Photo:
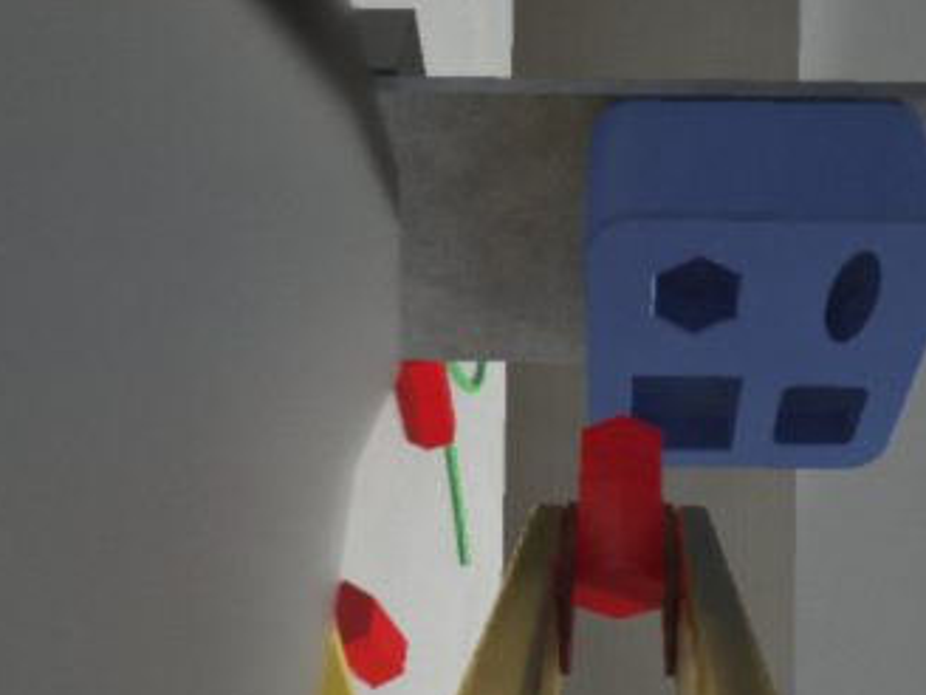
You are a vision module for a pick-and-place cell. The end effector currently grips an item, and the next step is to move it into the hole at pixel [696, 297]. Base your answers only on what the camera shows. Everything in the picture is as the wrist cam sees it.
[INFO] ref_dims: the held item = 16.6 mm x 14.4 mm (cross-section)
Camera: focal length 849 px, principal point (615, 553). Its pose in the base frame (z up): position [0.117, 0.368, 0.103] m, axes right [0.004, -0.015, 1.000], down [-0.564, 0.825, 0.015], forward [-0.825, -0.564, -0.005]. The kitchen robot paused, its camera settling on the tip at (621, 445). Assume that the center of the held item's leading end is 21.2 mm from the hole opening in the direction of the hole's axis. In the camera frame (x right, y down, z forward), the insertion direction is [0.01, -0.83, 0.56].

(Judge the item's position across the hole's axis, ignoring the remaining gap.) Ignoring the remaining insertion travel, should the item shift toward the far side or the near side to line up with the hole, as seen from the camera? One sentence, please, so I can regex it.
It should shift toward the near side.
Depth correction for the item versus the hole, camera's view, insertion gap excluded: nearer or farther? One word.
nearer
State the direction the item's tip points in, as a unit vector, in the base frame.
[0.00, -1.00, 0.00]
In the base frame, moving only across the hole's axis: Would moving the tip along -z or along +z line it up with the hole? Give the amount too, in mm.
13 mm +z
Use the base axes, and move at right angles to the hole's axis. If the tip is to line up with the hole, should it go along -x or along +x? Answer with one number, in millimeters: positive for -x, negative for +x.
-17
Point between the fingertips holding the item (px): (619, 539)
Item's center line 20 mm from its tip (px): (619, 533)
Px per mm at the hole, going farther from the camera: 4.5
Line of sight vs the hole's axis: 39°
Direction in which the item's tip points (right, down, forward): [0.01, -0.83, 0.56]
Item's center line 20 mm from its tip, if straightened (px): (619, 533)
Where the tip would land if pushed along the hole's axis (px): (622, 364)
